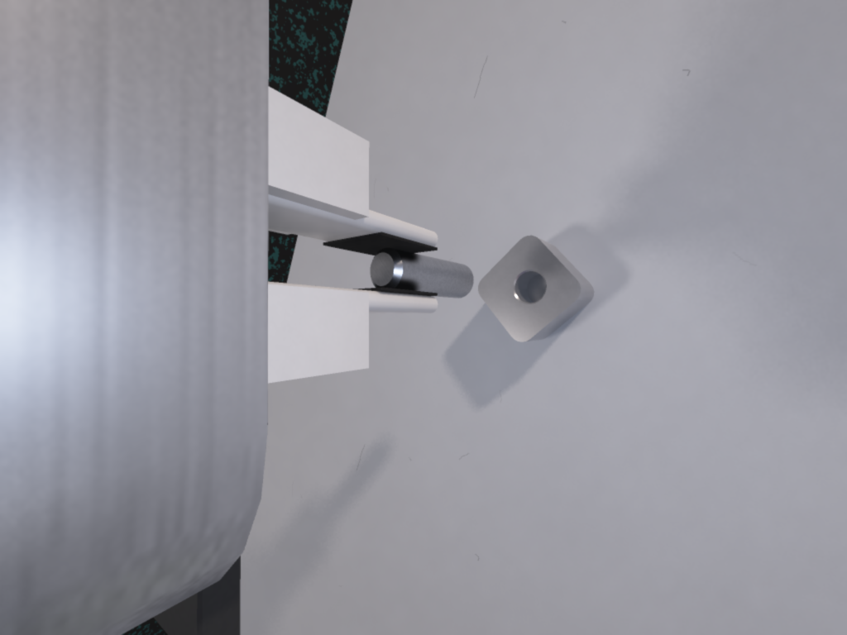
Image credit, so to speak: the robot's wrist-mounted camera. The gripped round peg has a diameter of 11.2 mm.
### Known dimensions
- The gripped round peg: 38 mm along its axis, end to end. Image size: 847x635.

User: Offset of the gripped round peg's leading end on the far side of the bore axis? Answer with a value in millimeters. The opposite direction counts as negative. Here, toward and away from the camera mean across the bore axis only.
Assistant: 13
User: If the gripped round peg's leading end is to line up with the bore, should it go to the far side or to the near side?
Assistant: Near side
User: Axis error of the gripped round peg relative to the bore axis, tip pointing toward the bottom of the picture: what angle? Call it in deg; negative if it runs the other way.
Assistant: 0.0
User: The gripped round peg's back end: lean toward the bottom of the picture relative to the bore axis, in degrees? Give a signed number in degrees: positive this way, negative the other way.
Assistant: 0.0
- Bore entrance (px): (529, 287)
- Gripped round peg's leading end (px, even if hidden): (460, 281)
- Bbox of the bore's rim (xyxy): [514, 271, 545, 302]
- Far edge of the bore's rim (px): (514, 284)
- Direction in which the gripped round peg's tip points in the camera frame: [0.61, 0.00, 0.80]
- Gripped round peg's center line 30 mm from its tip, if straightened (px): (401, 272)
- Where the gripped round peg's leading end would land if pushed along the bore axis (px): (497, 287)
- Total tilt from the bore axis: 0.0°
